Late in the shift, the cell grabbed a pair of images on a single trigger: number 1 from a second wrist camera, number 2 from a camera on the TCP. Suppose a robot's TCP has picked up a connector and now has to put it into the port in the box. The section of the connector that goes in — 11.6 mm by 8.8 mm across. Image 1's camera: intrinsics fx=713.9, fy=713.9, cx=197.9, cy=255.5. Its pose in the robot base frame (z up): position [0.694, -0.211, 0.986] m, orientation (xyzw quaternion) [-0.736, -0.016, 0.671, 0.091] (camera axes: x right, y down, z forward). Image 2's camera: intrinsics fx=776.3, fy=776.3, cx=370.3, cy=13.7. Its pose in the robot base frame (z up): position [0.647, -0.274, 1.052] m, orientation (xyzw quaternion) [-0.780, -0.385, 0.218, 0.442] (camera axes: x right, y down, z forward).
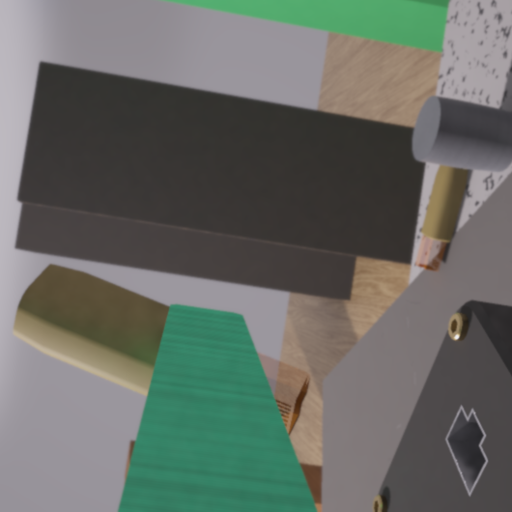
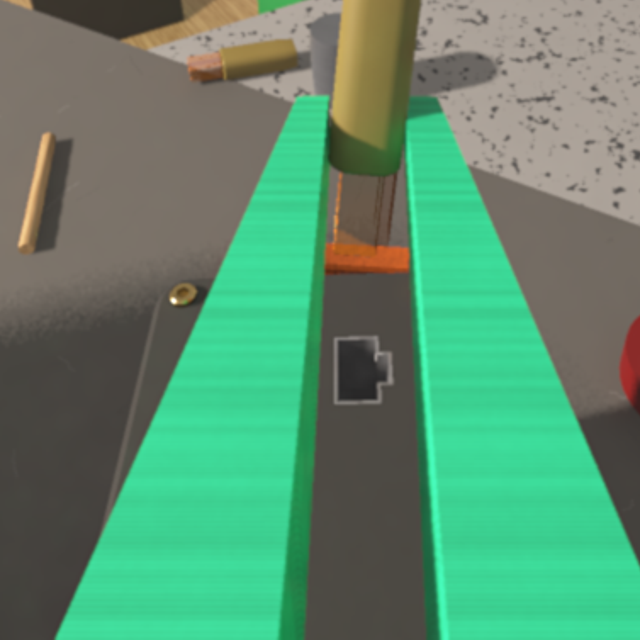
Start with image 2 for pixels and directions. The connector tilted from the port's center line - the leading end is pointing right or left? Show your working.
Leading end at [354, 236]
30 mm back along its center line: [373, 65]
If it were straight, that would be at [352, 88]
The difference has a component of 22.4 px right
At about 6.71 px/mm, that's 22.4 / 6.71 = 3.3 mm
Its tail end leans asin(3.3 / 30) = 6° that way, so its leading end points left
Answer: Left
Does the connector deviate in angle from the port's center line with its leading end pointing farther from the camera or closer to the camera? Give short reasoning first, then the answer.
If it were straight, the connector would be seen about 43° from end-on
It's seen about 58° from end-on
Its tail end leans 58 - 43 = 15° farther from the camera, so its leading end points closer to the camera
Answer: Closer
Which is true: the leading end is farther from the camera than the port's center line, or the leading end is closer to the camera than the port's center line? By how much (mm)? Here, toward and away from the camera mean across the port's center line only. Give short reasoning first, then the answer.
Image 2: leading end at [354, 236], port at [357, 369]
Image 1: leading end at [297, 407], port at [465, 449]
Let g be the gap along the axis, d the offset away from image 2's camera, and s the offset to the right in image 2
s ≈ -0.1 mm
In image 2 it looks 19.9 mm out along the axis: 0.57 g + 0.82 d = 19.9
In image 1 it looks 26.9 mm out along the axis: 0.89 g + 0.34 d - 0.3 s = 26.9
Solving: g = 28.5 mm, d = 4.5 mm
Answer: Farther, 4.5 mm
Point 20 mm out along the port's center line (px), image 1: [350, 433]
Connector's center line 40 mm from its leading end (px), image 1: [82, 318]
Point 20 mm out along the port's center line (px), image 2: [355, 293]
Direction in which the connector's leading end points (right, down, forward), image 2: [-0.10, 0.96, 0.28]
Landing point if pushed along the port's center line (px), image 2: [356, 346]
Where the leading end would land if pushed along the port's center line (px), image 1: [456, 429]
